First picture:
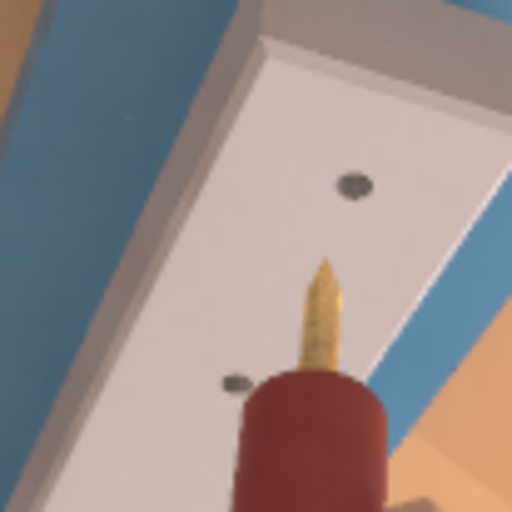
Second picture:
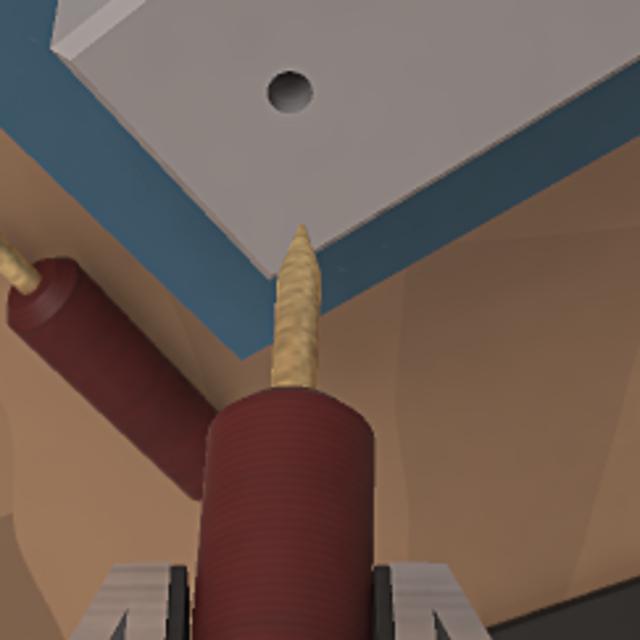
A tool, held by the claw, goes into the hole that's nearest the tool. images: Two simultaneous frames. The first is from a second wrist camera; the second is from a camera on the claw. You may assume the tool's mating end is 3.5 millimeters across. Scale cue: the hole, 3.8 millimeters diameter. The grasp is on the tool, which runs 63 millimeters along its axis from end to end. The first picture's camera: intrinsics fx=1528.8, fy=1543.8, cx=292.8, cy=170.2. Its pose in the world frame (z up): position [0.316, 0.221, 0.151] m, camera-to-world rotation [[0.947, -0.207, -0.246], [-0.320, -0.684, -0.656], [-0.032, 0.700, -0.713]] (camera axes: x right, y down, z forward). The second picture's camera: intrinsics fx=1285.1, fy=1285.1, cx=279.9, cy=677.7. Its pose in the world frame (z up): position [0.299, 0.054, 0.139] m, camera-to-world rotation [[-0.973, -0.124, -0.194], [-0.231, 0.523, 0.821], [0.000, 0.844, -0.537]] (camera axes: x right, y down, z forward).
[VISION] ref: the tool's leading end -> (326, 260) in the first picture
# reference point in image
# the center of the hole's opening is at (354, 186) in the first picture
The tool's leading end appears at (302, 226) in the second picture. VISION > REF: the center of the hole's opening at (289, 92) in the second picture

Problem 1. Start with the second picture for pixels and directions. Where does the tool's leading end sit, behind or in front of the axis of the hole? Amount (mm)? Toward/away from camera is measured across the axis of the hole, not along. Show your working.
The second picture: tip at (302, 226), hole at (289, 92)
The first picture: tip at (326, 260), hole at (354, 186)
Let g be the gap along the axis, d the offset away from the second picture's camera, and s the offset to the right in the second picture
s ≈ 0.9 mm
In the second picture it looks 9.7 mm out along the axis: 0.55 g + 0.84 d - 0.01 s = 9.7
In the first picture it looks 6.9 mm out along the axis: 0.71 g - 0.6 d + 0.37 s = 6.9
Solving: g = 12.2 mm, d = 3.5 mm
=> behind, 3.5 mm
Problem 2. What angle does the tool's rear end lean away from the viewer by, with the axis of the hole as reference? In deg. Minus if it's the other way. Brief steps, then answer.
Tip at (302, 226)
30 mm back along its center line: (285, 550)
If it were straight, that would be at (306, 517)
The difference has a component of 36.4 px away from the viewer
At about 9.18 px/mm, that's 36.4 / 9.18 = 4.0 mm
Its rear end leans asin(4.0 / 30) = 8° that way, so its tip points toward the viewer
=> +8
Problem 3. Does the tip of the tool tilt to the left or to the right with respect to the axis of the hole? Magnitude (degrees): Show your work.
Tip at (302, 226)
30 mm back along its center line: (285, 550)
If it were straight, that would be at (306, 517)
The difference has a component of 20.6 px to the left
At about 14.55 px/mm, that's 20.6 / 14.55 = 1.4 mm
Its rear end leans asin(1.4 / 30) = 3° that way, so its tip points to the right
=> right, 3 deg
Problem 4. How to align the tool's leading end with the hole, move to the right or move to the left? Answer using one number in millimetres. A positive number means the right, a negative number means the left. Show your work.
Tip at (302, 226), hole at (289, 92)
Gap along the axis ≈ 12.3 mm
Pushed straight in, it lands at (300, 131)
Its miss has a component of 10.6 px to the right
Scale that way ≈ 11.92 px/mm
Offset = 10.6 / 11.92 = 0.9 mm
=> -0.9
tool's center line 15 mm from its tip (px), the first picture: (318, 372)
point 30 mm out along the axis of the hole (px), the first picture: (353, 431)
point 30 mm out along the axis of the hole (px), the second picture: (291, 348)
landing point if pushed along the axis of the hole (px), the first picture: (328, 168)
